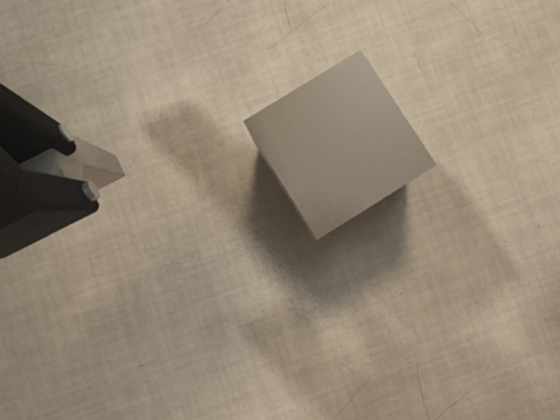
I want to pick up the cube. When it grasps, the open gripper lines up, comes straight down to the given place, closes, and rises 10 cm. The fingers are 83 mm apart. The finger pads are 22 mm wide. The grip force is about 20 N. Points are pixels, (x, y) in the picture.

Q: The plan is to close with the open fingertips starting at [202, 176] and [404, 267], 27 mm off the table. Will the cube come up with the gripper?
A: No.
